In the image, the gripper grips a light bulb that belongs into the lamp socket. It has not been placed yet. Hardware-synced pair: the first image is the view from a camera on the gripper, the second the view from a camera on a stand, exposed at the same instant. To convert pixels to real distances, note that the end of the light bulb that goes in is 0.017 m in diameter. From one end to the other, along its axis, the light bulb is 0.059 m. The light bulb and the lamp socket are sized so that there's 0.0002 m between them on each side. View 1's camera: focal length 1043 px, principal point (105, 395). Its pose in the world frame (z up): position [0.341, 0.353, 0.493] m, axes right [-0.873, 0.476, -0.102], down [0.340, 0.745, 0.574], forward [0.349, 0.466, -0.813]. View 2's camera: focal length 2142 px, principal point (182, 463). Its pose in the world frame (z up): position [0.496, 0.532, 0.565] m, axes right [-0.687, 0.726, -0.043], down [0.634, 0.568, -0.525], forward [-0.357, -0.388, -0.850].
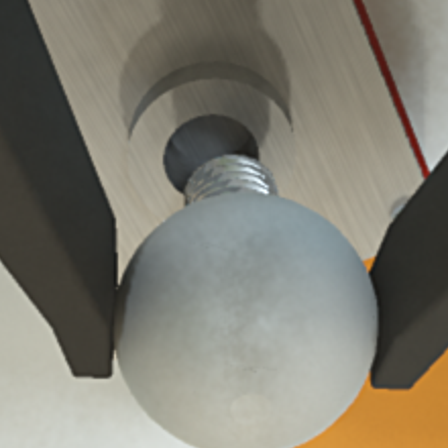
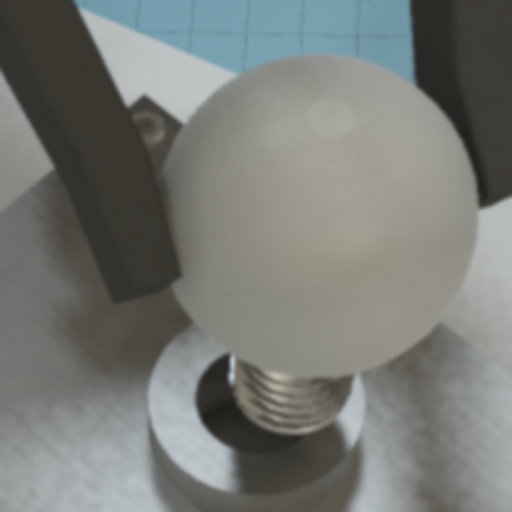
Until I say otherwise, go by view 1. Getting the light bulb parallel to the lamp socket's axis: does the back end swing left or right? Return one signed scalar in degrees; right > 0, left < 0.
-0.9
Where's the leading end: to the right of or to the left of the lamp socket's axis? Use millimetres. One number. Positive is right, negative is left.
3.2
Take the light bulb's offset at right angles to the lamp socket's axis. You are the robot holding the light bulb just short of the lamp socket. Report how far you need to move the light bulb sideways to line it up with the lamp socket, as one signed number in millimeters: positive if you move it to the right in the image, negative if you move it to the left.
-3.2 mm
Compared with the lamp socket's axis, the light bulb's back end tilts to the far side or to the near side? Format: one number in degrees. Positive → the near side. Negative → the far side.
-0.2
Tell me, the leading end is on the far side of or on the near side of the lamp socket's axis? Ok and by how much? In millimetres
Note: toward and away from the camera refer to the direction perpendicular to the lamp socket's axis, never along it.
3.5 mm to the far side
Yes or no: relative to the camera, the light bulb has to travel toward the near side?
Yes
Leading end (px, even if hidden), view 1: (230, 195)
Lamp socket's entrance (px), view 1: (211, 159)
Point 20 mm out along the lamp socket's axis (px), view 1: (212, 214)
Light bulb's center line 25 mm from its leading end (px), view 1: (237, 272)
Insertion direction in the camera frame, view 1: [0.06, -0.63, 0.77]
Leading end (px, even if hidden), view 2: (291, 384)
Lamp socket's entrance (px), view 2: (256, 399)
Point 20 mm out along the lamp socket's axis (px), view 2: (263, 323)
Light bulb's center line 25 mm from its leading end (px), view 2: (306, 283)
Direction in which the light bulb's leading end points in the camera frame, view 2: [-0.03, 0.48, 0.88]
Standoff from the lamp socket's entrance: 7.6 mm
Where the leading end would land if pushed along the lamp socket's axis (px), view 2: (287, 411)
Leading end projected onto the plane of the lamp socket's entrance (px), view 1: (229, 175)
